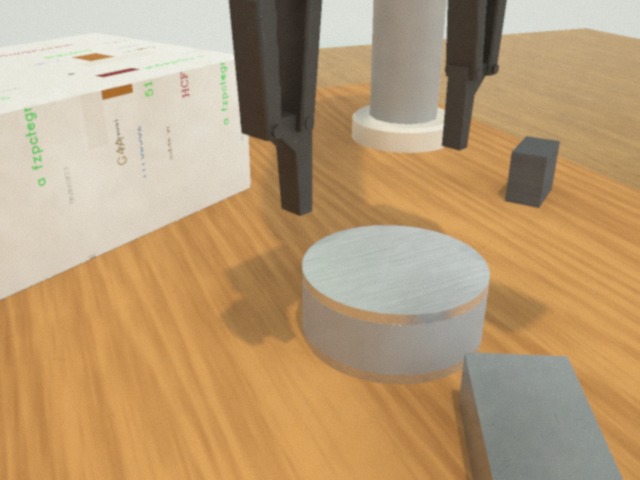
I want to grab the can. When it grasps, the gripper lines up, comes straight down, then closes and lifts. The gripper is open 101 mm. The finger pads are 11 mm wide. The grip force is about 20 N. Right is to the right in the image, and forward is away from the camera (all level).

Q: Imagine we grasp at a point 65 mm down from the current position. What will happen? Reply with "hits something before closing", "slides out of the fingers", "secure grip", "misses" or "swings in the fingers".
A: secure grip
